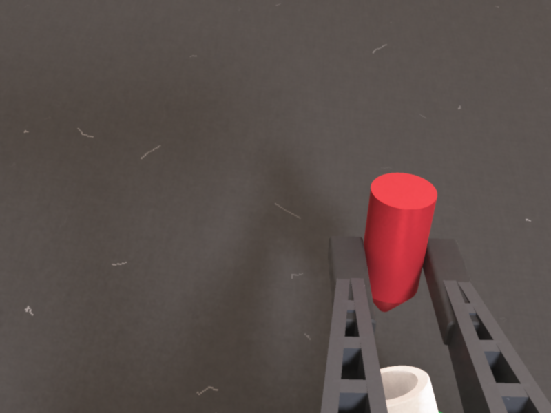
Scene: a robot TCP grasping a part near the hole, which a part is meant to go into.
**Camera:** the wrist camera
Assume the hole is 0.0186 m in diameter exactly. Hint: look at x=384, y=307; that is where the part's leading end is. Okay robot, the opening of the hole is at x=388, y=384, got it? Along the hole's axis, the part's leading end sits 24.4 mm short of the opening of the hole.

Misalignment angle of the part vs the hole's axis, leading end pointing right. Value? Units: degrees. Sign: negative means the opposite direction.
-17
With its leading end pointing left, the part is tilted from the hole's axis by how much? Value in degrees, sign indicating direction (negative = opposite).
17
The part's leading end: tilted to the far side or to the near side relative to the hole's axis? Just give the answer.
far side
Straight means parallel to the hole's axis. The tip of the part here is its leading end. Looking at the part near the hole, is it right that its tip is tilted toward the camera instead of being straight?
No
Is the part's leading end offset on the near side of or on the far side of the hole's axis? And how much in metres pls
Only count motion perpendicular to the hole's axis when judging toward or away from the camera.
0.0012 m to the far side
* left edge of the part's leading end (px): x=378, y=308
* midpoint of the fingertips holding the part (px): x=391, y=248
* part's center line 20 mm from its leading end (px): x=392, y=258
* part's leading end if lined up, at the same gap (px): x=369, y=312
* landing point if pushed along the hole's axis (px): x=402, y=379
